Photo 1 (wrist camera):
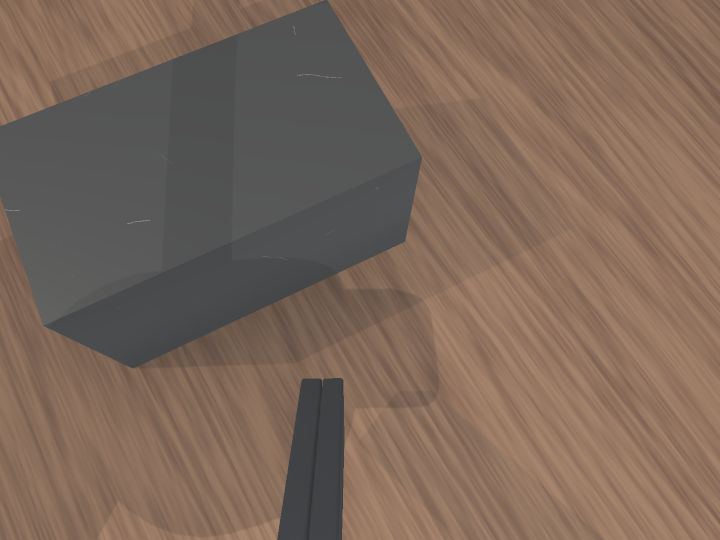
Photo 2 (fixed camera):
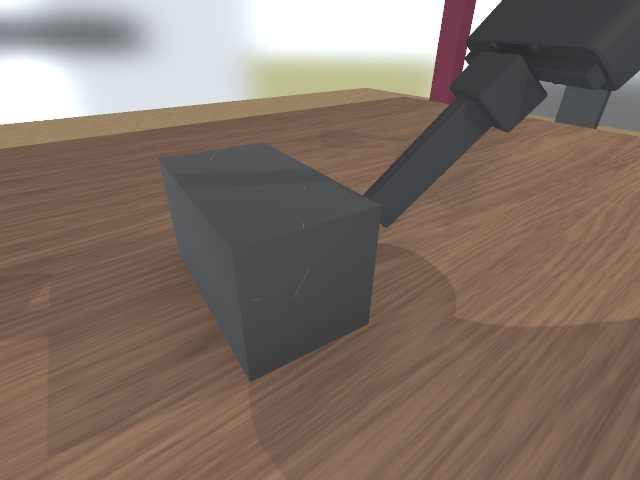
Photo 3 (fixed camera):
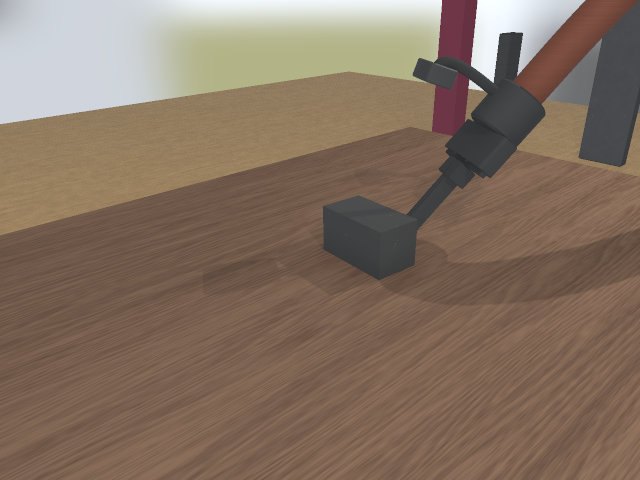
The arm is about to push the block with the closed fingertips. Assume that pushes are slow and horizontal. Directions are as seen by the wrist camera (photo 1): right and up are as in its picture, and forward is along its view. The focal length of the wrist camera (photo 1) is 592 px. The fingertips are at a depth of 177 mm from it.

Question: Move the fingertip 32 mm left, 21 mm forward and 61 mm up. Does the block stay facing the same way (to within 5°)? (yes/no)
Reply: yes

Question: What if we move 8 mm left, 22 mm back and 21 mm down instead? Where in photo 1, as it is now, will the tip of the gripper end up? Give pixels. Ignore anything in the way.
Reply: (286, 507)
